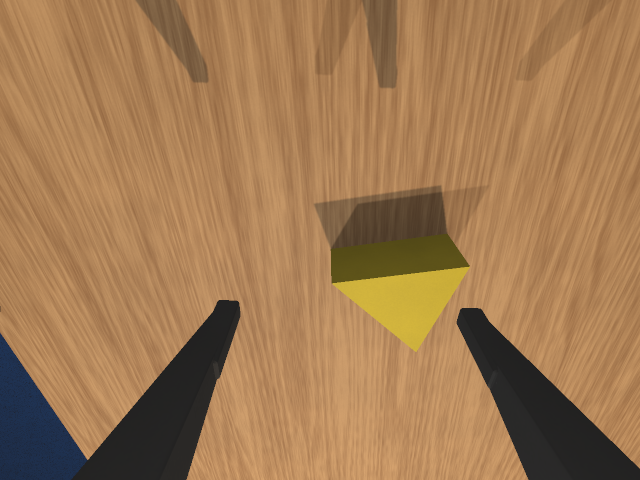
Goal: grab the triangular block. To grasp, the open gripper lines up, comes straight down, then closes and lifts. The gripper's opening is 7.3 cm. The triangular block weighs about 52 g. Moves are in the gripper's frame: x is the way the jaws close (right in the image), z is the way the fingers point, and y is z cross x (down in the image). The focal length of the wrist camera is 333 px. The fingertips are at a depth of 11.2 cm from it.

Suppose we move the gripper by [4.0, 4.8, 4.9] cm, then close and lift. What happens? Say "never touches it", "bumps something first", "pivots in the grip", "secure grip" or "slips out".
slips out

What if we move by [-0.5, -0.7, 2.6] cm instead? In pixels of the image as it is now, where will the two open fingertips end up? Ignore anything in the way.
[241, 252] and [426, 258]

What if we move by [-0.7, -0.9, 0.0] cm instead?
[215, 286] and [440, 293]

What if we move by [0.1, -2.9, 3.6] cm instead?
[256, 189] and [443, 195]

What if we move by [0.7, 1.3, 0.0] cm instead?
[263, 338] and [468, 344]

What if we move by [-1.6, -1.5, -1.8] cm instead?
[159, 307] and [433, 316]

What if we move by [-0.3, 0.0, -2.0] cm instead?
[214, 355] and [473, 363]

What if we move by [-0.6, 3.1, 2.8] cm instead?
[247, 320] and [407, 325]

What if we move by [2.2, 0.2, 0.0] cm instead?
[306, 314] and [523, 321]
